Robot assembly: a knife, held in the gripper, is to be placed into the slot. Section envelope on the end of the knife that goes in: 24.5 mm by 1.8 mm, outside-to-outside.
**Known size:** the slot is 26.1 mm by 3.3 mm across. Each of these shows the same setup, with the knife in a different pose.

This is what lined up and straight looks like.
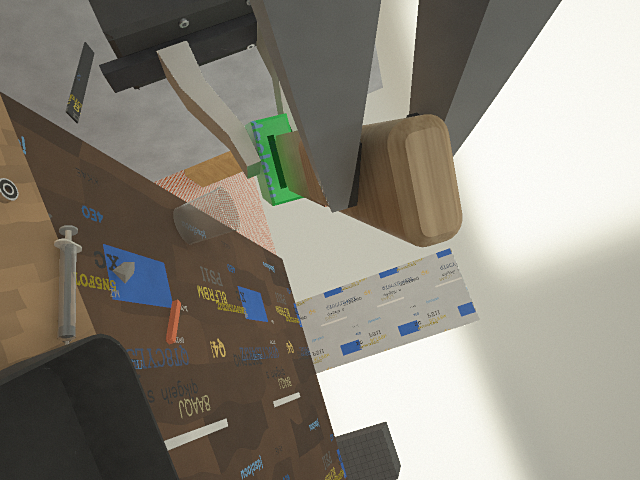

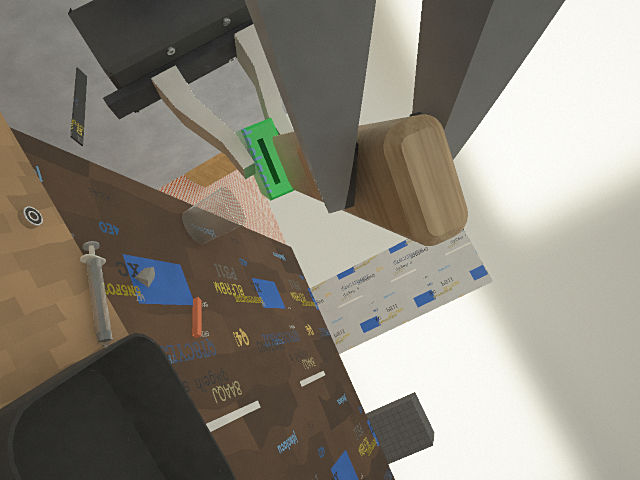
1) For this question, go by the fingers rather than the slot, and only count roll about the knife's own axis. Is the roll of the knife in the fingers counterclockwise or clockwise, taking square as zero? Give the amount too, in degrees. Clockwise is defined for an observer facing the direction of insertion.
8° counterclockwise
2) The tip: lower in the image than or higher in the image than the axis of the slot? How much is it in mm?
0.5 mm higher
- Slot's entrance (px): [269, 161]
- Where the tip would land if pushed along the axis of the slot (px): [268, 160]
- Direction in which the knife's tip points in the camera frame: [-0.24, -0.18, 0.95]
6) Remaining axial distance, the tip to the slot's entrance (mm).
Unclear from nearly end-on: probably 28 to 55 mm. A look from the side would settle it.

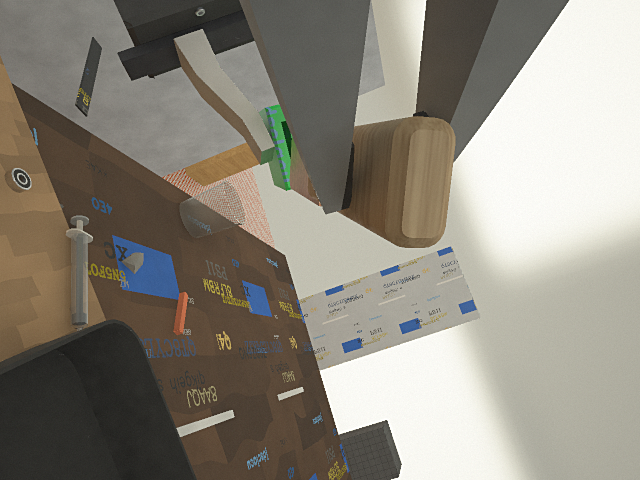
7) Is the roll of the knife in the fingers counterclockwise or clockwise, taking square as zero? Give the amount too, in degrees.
18° clockwise
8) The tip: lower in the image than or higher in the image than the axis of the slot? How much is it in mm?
6.0 mm lower
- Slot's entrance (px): [290, 147]
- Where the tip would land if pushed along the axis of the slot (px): [284, 159]
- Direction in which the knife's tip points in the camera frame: [-0.20, -0.19, 0.96]
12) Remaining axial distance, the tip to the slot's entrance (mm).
Unclear from nearly end-on: probably 4 to 28 mm. A look from the side would settle it.

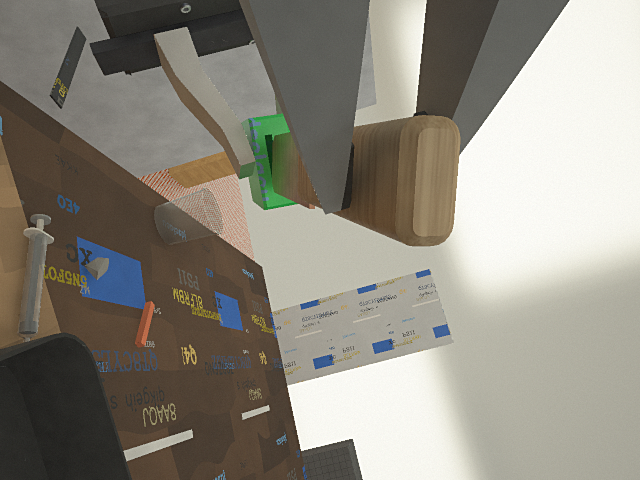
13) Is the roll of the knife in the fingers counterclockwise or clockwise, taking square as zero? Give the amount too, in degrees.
16° clockwise
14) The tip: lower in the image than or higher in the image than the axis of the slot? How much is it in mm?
0.0 mm
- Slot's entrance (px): [273, 163]
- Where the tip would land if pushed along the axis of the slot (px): [273, 163]
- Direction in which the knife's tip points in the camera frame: [-0.26, -0.18, 0.95]
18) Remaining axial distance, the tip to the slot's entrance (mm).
Unclear from nearly end-on: probably 0 to 9 mm. A look from the side would settle it.

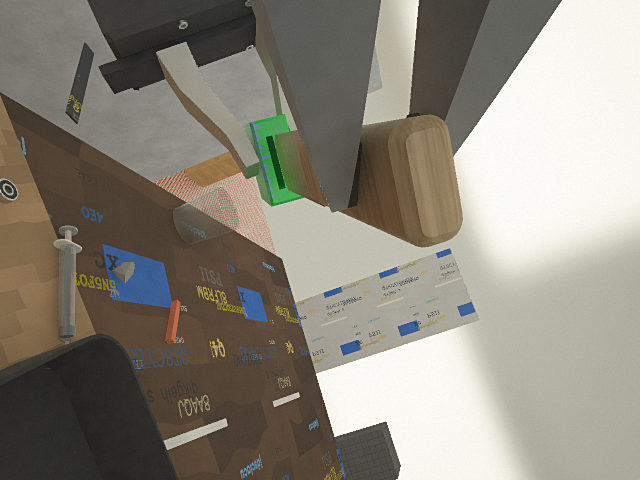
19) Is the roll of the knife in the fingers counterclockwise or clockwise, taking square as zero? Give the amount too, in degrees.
0°
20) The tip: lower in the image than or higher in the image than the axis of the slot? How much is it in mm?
0.6 mm higher
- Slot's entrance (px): [275, 162]
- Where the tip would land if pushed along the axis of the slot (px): [275, 161]
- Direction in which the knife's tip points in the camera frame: [-0.24, -0.18, 0.95]
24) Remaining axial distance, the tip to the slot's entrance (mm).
Unclear from nearly end-on: probably 0 to 24 mm. A look from the side would settle it.

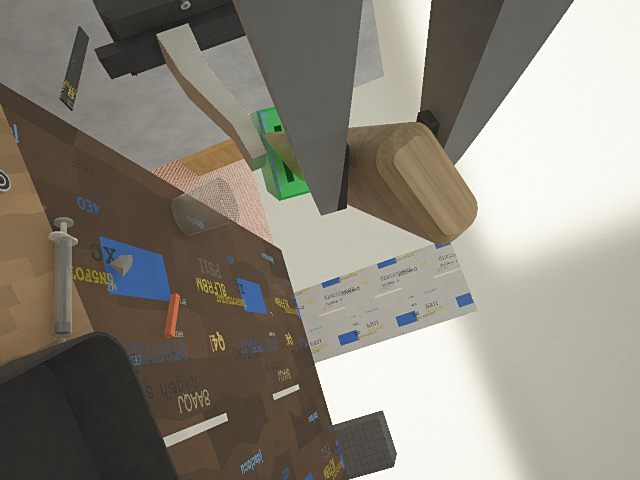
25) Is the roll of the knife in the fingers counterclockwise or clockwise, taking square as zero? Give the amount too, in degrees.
25° counterclockwise
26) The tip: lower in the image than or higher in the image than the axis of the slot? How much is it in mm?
0.8 mm lower
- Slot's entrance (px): [284, 154]
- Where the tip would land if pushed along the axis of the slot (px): [280, 155]
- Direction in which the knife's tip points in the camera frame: [-0.24, -0.21, 0.95]
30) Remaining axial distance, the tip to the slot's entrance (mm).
Unclear from nearly end-on: probably 0 to 10 mm. A look from the side would settle it.

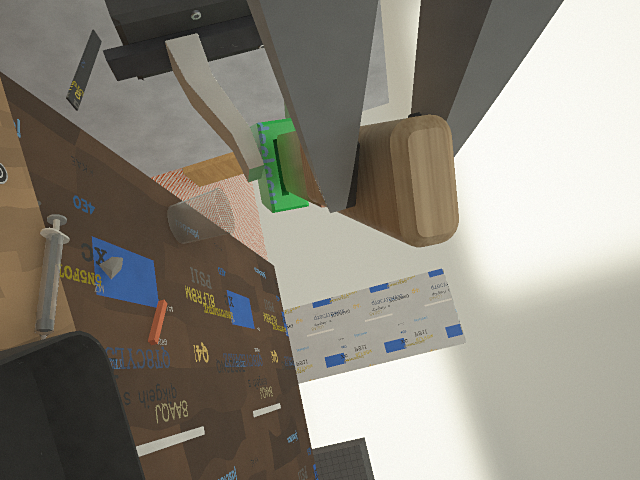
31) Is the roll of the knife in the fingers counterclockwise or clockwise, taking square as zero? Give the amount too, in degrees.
5° clockwise
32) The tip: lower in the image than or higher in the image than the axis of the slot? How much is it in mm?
2.2 mm higher
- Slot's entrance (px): [281, 167]
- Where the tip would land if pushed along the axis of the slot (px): [280, 162]
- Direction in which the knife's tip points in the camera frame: [-0.24, -0.18, 0.95]
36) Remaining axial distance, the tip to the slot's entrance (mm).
Unclear from nearly end-on: probably 0 to 11 mm. A look from the side would settle it.

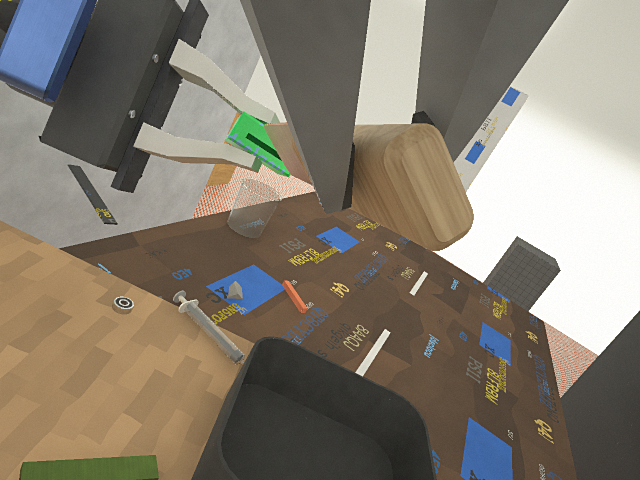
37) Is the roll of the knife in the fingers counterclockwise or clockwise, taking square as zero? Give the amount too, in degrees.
16° counterclockwise
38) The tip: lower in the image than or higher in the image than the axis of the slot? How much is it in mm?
1.1 mm lower
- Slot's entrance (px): [266, 147]
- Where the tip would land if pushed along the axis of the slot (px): [261, 149]
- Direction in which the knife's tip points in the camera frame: [-0.26, -0.23, 0.94]
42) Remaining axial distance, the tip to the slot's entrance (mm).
Unclear from nearly end-on: probably 43 to 71 mm. A look from the side would settle it.
